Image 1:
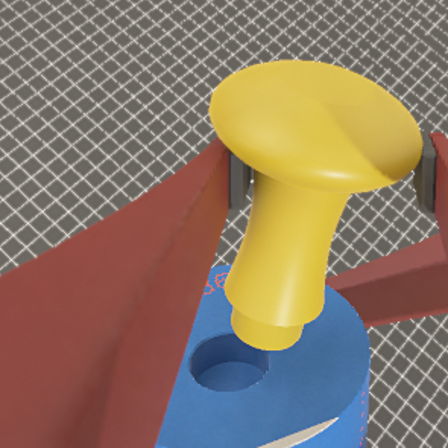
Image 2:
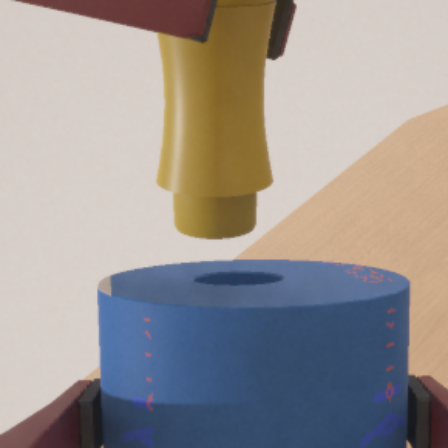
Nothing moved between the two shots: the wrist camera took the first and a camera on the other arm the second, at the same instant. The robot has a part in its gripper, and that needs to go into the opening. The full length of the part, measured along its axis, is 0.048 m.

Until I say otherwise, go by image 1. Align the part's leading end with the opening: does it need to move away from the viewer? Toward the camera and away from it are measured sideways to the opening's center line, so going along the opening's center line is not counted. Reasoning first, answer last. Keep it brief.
Image 1: tip at (265, 327), opening at (229, 360)
Image 2: tip at (215, 226), opening at (237, 278)
Let g be the gap along the axis, d the offset away from image 1's camera, and s the offset to the right in image 1
s ≈ 6.5 mm
In image 1 it looks 5.0 mm out along the axis: 0.72 g + 0.69 d - 0.02 s = 5.0
In image 2 it looks 8.0 mm out along the axis: 0.99 g - 0.03 d - 0.15 s = 8.0
Solving: g = 9.0 mm, d = -2.0 mm
Answer: Yes
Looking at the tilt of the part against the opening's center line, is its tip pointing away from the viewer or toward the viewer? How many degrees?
4° toward
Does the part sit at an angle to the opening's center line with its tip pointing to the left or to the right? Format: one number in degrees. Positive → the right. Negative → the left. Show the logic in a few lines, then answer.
Tip at (265, 327)
30 mm back along its center line: (303, 179)
If it were straight, that would be at (262, 183)
The difference has a component of 41.2 px to the right
At about 6.16 px/mm, that's 41.2 / 6.16 = 6.7 mm
Its rear end leans asin(6.7 / 30) = 13° that way, so its tip points to the left
Answer: -13
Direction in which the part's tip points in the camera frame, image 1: [-0.23, 0.90, 0.36]
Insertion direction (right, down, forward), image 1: [-0.02, 0.89, 0.45]
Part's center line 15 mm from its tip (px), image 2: (214, 129)
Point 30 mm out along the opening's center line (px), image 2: (235, 87)
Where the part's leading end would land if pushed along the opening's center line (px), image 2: (216, 284)
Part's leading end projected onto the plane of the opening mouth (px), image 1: (266, 366)
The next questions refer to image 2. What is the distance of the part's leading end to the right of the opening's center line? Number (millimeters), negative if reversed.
-3.4
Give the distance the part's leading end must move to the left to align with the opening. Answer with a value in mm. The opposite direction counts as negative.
-3.4
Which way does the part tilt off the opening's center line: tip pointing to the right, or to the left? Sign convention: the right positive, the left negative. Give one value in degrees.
-1
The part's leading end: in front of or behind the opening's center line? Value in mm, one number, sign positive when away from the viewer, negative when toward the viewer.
-5.9
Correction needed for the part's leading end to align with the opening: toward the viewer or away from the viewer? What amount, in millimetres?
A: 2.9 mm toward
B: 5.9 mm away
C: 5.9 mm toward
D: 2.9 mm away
B
